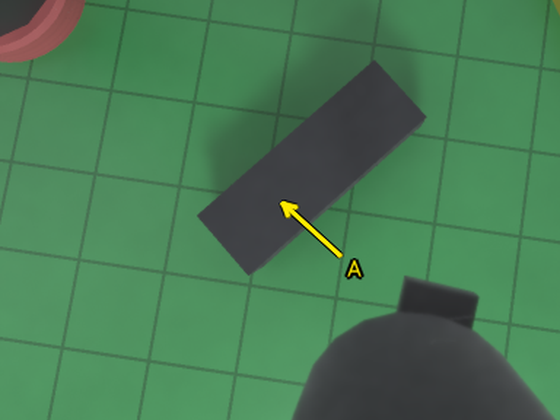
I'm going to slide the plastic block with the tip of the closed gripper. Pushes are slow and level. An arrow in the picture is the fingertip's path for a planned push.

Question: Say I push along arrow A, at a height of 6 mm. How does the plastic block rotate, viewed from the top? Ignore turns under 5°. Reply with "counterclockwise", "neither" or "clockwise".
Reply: clockwise
